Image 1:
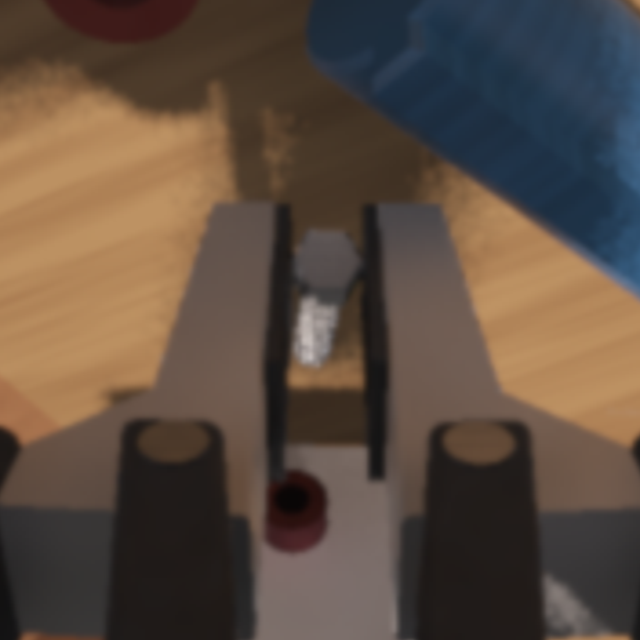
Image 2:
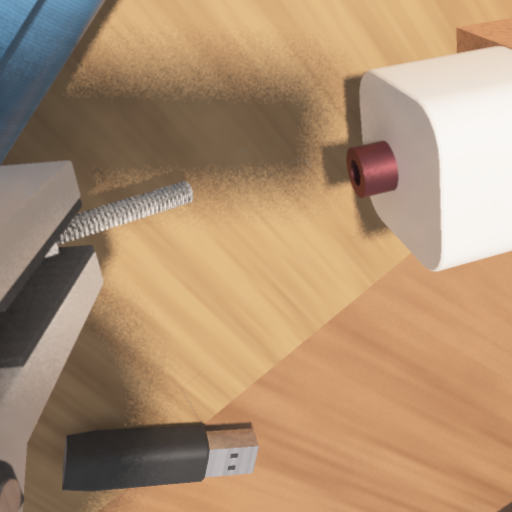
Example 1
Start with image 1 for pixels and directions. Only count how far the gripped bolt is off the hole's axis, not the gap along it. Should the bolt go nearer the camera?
Yes
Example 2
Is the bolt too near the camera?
No
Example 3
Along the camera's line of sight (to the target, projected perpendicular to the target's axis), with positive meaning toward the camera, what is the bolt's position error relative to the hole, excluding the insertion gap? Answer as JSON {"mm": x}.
{"mm": -1.5}
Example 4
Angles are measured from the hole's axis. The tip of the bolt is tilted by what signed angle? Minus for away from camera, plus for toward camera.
-20°
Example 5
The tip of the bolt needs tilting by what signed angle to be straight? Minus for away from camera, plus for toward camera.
+20°
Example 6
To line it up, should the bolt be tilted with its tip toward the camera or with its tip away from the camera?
Tilt it 20° with its tip toward the camera.
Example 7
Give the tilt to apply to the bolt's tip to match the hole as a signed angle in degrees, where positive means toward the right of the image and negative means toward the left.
+3°
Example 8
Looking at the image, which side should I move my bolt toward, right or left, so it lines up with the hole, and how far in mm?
Left, 2.9 mm
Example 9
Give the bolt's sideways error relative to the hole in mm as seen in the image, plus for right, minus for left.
+2.9 mm
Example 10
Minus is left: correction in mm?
-2.9 mm
